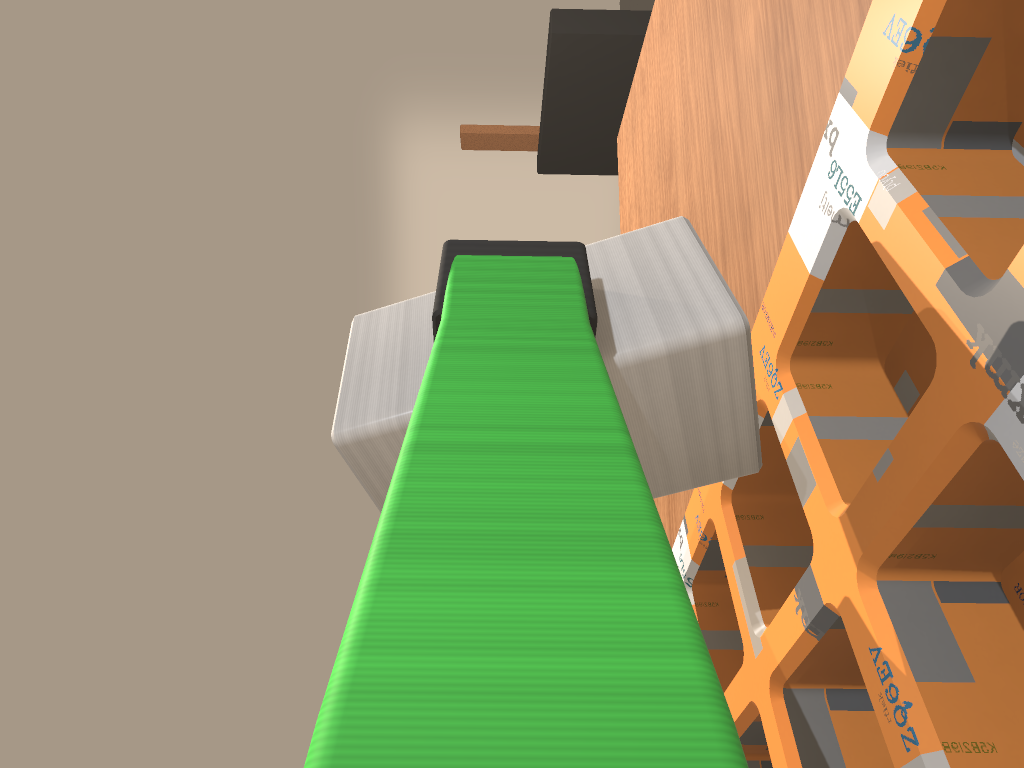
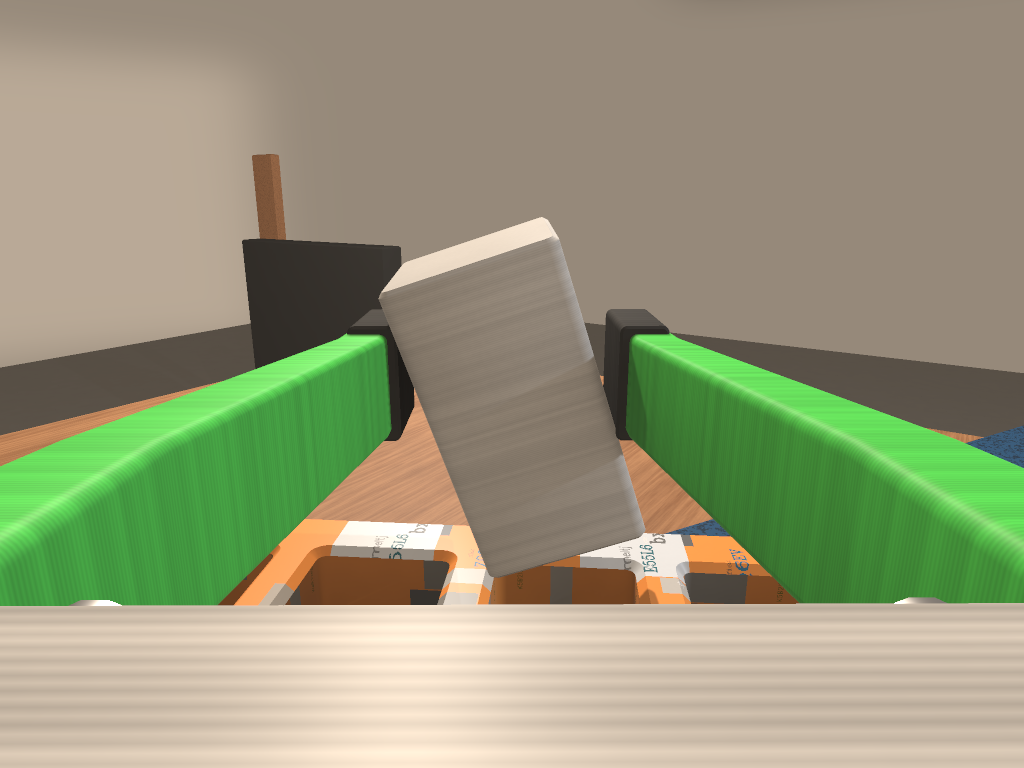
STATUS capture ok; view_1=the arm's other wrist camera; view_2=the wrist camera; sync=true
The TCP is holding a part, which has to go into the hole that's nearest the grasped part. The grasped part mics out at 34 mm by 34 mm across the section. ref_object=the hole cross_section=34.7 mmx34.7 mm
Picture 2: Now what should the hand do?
Tilt the part's tail end 18 deg right and 6 deg farther from the camera, pivoting on its tip. Roll it 5 deg clockwise, as seen from its tail end. Move the part 1 mm right and 6 mm closer to the camera. Then push it straight in.

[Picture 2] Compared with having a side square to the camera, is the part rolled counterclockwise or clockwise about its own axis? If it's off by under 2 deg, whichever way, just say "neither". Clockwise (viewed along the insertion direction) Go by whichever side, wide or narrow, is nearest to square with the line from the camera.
clockwise
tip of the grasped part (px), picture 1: (724, 340)
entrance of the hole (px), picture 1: (837, 363)
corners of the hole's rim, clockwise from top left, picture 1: (841, 214), (932, 360), (834, 511), (777, 364)
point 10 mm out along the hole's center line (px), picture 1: (777, 362)
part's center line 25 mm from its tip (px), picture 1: (583, 379)
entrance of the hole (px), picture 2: (564, 599)
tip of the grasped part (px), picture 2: (561, 517)
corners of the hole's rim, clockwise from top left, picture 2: (496, 556), (635, 562), (650, 653), (478, 643)
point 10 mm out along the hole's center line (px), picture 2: (565, 559)
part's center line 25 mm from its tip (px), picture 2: (528, 421)
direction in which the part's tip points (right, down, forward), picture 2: [0.31, 0.89, 0.33]
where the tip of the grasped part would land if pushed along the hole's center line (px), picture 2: (559, 583)
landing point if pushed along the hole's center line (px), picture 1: (823, 342)
